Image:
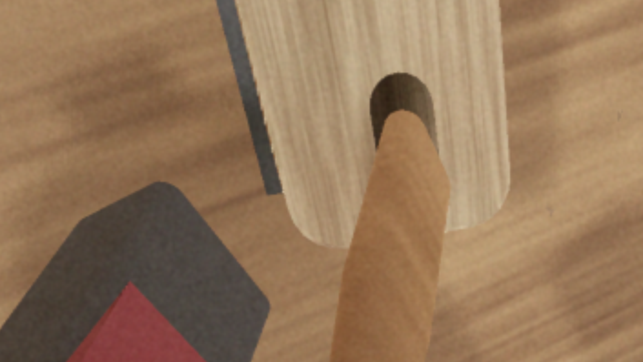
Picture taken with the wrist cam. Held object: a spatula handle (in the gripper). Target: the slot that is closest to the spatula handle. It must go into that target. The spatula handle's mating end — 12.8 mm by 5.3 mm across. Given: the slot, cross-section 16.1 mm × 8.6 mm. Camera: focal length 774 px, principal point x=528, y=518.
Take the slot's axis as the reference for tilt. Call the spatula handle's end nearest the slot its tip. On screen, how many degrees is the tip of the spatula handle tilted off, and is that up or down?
11°, up
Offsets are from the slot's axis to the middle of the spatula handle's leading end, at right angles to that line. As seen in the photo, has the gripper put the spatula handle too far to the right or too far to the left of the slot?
It has put it too far to the right.
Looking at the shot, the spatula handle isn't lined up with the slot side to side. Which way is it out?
Right
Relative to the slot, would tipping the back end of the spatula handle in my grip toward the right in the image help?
Yes
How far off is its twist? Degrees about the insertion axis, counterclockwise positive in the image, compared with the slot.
+20
